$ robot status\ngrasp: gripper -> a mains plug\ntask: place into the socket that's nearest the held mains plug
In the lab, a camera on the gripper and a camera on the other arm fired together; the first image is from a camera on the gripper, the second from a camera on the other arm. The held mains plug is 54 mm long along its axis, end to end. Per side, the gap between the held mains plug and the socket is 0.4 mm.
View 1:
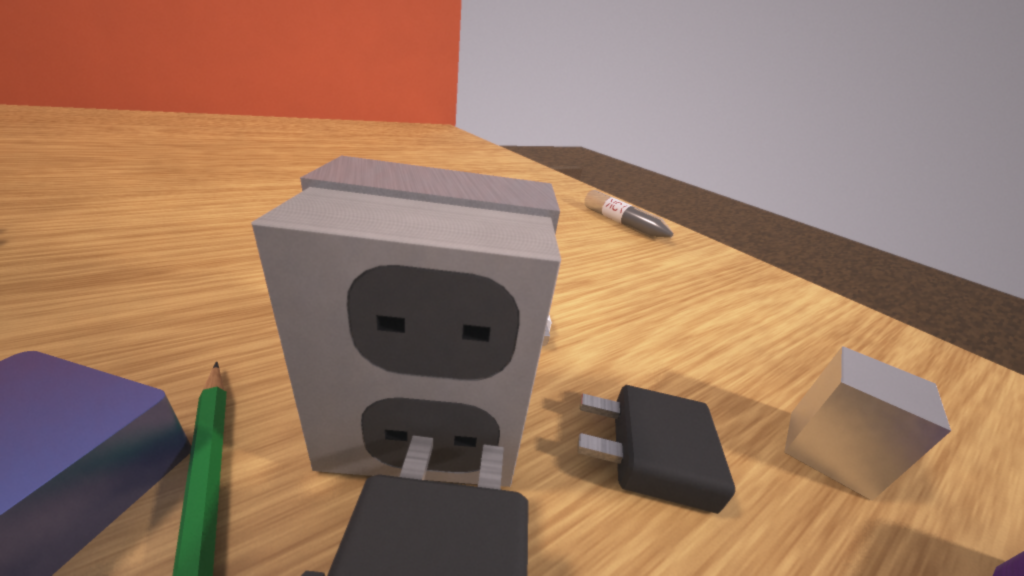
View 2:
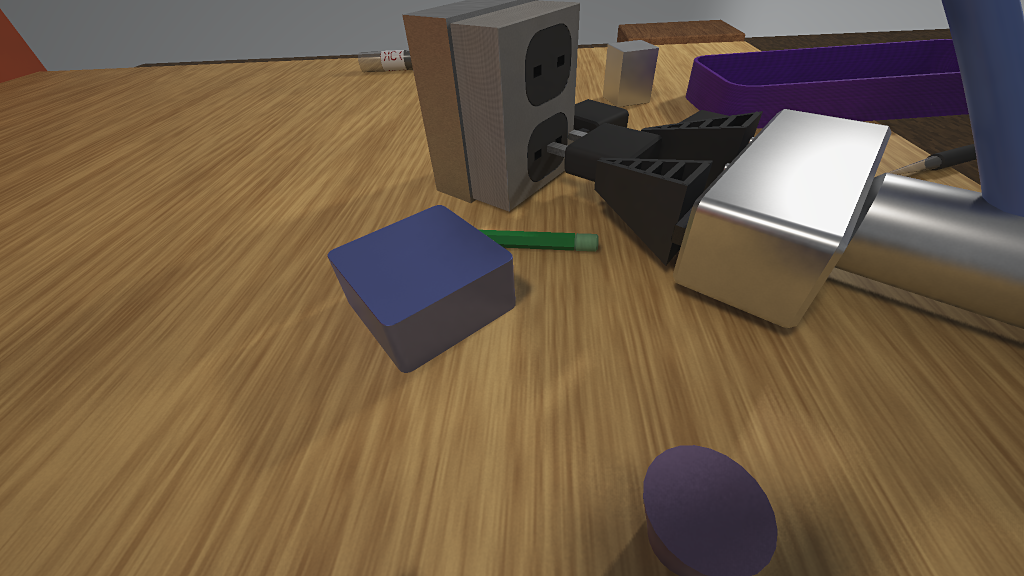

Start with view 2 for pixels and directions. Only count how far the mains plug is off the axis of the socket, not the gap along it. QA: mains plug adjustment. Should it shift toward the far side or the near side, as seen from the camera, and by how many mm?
Near side, 7 mm

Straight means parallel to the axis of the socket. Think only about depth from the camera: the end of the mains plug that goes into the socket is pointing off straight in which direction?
Away from the camera

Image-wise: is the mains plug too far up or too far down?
Too far up
